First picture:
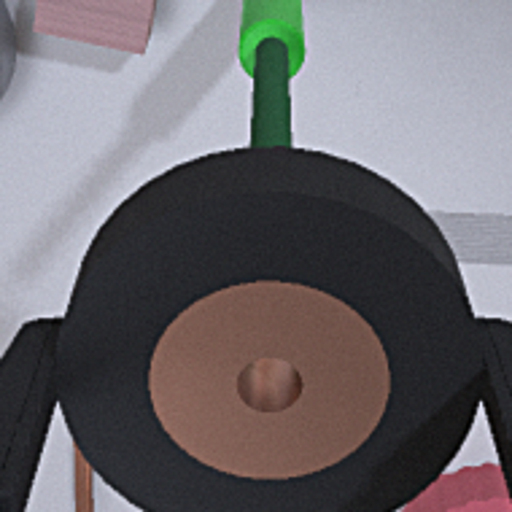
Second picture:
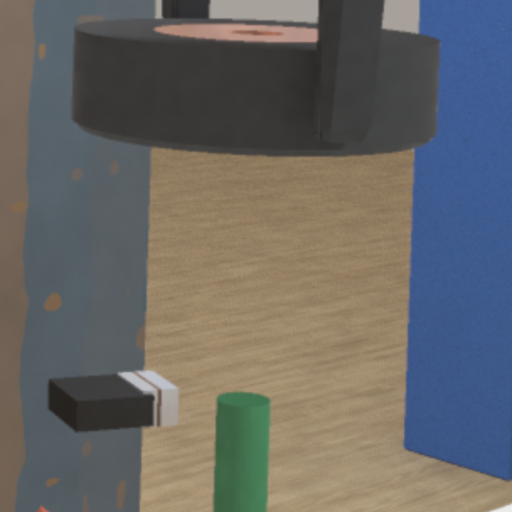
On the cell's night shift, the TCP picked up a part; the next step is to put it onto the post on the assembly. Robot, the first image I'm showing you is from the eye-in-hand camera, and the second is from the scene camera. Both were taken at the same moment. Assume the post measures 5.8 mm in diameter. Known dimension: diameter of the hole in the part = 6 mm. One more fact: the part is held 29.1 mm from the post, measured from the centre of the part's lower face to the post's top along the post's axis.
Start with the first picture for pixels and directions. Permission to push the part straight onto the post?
Yes. It's lined up and straight, so slide it straight on.
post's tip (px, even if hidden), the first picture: (270, 198)
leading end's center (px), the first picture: (269, 324)
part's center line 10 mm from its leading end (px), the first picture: (269, 382)
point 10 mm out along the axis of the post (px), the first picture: (270, 235)
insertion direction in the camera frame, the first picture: [0.00, -0.49, 0.87]
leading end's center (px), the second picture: (252, 130)
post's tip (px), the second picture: (243, 399)
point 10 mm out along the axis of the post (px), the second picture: (246, 307)
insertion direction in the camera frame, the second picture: [-0.03, 1.00, 0.03]
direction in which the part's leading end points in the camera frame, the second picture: [-0.03, 1.00, 0.04]
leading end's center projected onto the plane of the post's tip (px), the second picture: (243, 399)
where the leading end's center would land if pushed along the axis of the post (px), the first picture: (270, 198)
